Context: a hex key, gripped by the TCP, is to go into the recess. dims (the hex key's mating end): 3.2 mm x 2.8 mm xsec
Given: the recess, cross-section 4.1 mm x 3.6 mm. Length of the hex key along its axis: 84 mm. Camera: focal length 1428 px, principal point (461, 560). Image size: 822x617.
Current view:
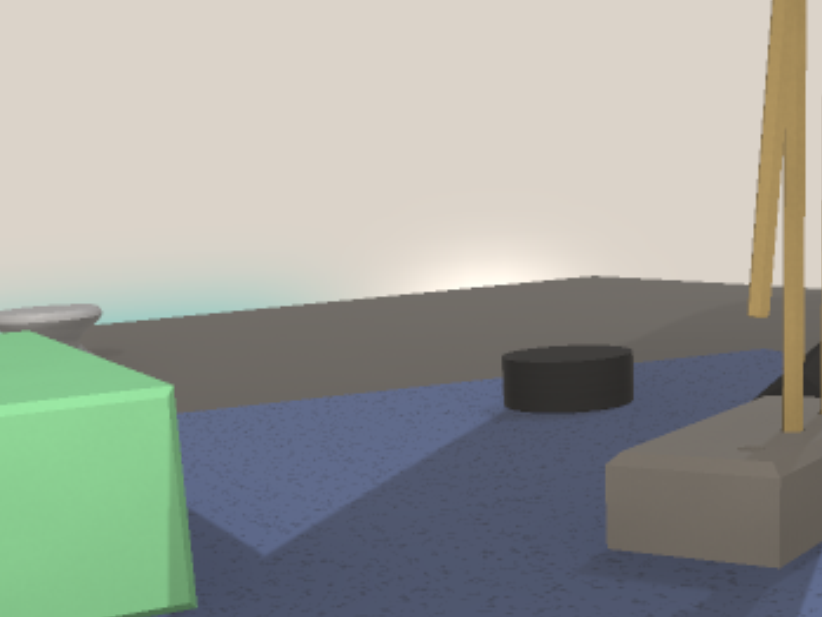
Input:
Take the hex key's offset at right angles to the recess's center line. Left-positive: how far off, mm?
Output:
-1.0 mm
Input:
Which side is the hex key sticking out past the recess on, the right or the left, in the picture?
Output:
right
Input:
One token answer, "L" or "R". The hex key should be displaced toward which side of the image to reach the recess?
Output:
L
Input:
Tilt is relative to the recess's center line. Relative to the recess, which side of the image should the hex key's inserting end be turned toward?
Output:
Right
